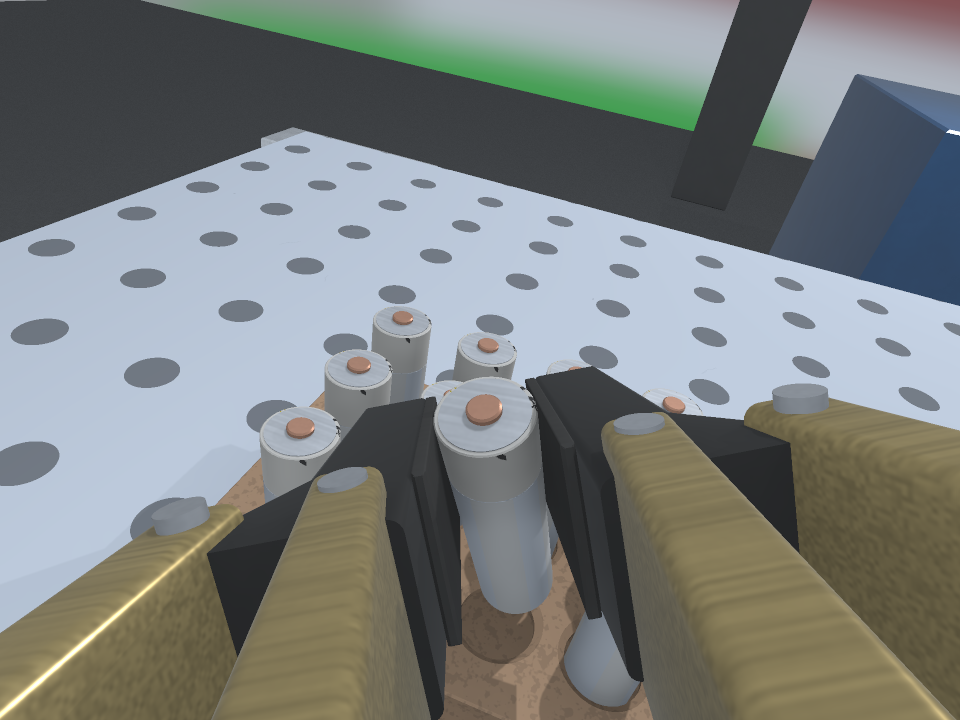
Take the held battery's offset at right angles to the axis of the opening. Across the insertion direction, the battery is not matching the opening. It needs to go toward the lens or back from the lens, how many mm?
Toward the lens, 3 mm.
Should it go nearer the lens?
Yes
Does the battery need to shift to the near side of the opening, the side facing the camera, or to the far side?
near
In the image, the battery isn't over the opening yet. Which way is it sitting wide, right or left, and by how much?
Right, 1 mm
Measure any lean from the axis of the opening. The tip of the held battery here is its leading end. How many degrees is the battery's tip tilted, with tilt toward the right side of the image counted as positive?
13°
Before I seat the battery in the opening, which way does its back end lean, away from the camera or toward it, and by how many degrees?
Toward the camera, by 14 degrees.
